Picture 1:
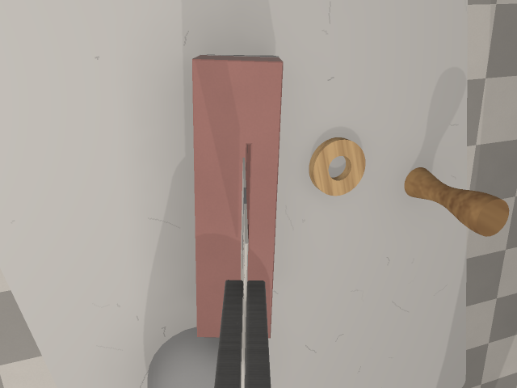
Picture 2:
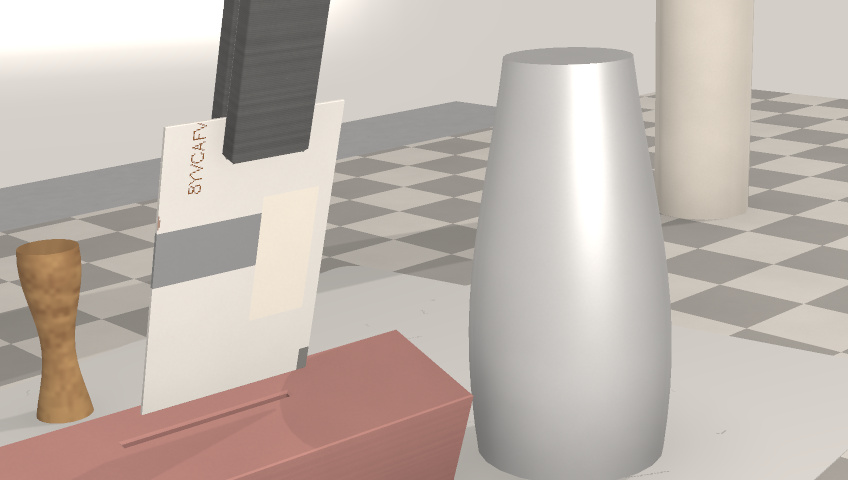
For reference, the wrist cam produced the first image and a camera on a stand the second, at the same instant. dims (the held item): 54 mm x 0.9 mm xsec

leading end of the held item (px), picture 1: [242, 214]
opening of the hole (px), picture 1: [247, 200]
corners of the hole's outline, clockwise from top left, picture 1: [247, 146], [251, 146], [248, 250], [245, 250]
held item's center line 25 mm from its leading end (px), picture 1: [243, 237]
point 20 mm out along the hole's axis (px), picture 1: [247, 216]
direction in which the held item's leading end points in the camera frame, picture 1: [-0.04, -0.34, 0.94]
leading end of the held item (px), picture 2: [226, 389]
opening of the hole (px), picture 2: [209, 417]
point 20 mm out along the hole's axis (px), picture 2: [216, 360]
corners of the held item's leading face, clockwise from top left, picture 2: [144, 412], [299, 367], [301, 368], [146, 414]
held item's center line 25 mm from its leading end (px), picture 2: [234, 315]
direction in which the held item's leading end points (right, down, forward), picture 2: [-0.16, 0.87, 0.47]
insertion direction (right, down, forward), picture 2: [-0.17, 0.86, 0.49]
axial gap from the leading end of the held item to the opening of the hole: 10.6 mm
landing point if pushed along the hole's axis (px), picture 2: [222, 419]
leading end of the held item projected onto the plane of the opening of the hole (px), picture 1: [243, 205]
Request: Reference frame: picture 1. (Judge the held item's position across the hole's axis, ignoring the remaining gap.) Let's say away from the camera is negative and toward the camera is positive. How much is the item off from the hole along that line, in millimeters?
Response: -3.0 mm
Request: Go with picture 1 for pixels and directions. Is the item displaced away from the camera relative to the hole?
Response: Yes
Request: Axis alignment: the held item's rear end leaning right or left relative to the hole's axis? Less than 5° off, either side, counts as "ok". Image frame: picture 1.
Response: ok
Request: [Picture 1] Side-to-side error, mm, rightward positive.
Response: -2.3 mm
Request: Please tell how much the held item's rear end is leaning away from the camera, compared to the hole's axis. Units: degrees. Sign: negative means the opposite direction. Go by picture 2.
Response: 1
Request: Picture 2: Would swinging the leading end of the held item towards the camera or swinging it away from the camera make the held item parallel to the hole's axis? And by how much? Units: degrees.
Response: 1° away
